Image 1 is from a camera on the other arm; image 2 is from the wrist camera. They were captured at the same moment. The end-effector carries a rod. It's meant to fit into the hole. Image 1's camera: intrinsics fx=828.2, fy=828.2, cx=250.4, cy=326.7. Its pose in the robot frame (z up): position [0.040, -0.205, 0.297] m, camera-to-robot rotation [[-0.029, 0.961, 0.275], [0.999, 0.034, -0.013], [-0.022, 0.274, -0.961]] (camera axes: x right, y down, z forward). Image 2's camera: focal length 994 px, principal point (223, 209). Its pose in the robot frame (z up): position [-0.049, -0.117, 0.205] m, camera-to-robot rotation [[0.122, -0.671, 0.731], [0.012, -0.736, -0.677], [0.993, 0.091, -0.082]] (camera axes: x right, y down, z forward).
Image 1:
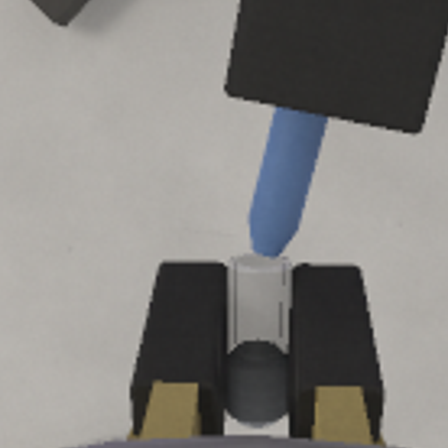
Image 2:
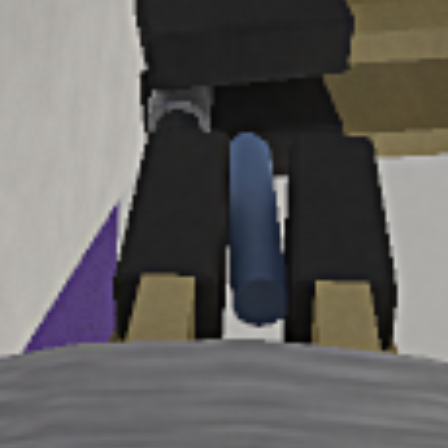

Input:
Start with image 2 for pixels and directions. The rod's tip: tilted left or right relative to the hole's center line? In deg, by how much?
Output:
2.6 deg left
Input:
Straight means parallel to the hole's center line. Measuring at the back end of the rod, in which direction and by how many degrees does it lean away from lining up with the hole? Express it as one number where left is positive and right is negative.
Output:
-2.6°
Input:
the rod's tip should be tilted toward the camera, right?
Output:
yes
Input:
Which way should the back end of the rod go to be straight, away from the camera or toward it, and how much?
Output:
Away from the camera, 12.7 degrees.
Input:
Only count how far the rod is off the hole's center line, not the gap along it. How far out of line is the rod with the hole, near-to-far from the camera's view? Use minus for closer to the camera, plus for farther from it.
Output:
-1 mm
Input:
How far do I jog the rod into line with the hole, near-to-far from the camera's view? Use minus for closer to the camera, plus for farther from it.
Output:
+1 mm
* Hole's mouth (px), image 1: (260, 261)
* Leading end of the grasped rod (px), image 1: (265, 251)
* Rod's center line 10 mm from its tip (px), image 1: (285, 174)
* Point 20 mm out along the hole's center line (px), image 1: (263, 110)
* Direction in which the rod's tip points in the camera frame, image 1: [-0.23, 0.89, 0.40]
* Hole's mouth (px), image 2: (178, 127)
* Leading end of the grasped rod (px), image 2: (246, 143)
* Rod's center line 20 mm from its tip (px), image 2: (253, 217)
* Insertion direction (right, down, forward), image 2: [0.04, -0.68, 0.73]
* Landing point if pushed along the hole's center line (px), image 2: (247, 125)
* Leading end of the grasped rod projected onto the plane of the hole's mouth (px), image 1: (265, 282)
